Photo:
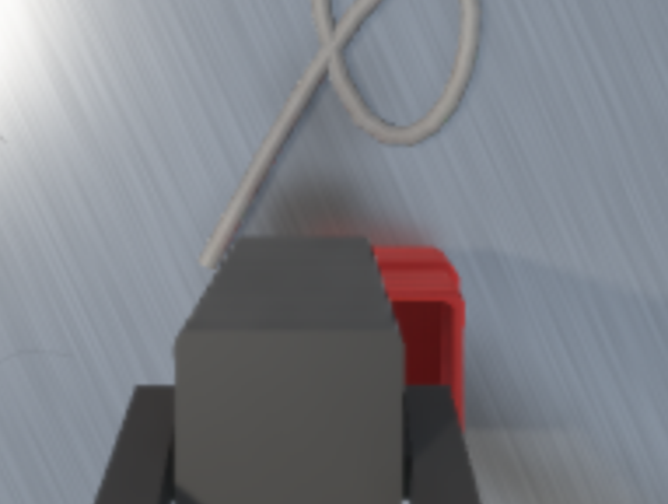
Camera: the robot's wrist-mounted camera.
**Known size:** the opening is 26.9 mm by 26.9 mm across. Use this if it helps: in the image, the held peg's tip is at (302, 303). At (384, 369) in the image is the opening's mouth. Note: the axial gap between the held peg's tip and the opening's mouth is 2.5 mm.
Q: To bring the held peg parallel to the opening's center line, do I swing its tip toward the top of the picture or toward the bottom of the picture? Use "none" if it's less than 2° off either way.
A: none
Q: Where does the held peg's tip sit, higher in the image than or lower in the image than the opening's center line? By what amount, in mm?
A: Higher, 13.5 mm
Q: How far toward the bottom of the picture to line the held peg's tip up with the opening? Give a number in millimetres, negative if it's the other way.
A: +13.5
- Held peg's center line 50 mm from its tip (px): (297, 358)
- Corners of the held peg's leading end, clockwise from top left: (234, 236), (371, 236), (370, 370), (235, 370)
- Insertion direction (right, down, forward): [0.00, -0.09, 1.00]
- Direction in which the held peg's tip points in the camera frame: [0.00, -0.09, 1.00]
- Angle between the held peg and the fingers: 20°
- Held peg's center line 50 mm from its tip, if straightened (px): (296, 358)
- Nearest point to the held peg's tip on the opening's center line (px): (385, 372)
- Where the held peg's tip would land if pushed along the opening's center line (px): (303, 301)
